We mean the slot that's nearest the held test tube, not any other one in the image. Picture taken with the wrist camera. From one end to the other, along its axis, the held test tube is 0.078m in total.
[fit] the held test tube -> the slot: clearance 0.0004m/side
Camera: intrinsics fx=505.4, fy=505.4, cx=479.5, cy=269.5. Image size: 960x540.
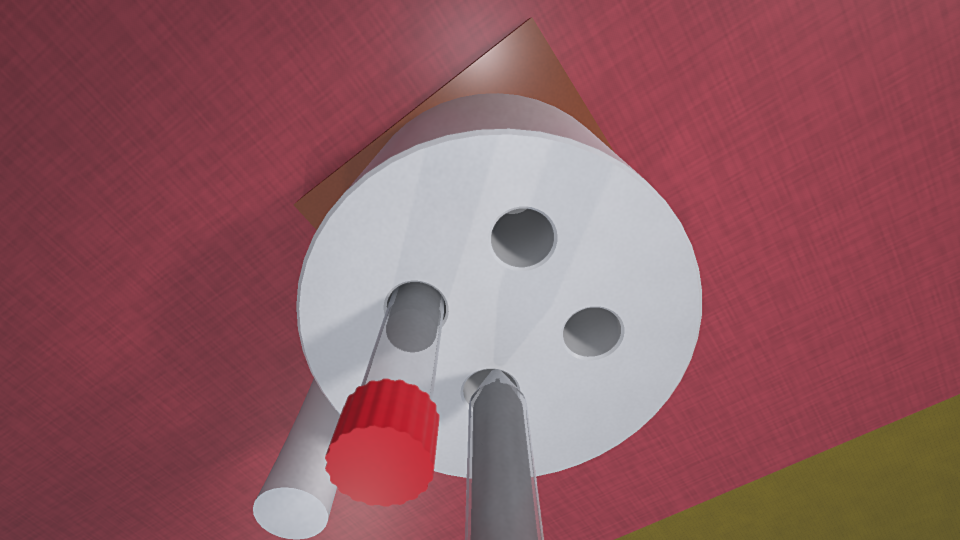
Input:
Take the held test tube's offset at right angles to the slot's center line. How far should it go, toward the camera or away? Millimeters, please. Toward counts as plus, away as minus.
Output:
-6.5 mm

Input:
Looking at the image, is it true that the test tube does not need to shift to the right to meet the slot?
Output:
Yes

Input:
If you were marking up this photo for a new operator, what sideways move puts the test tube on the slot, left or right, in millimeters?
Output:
Left, 1.5 mm
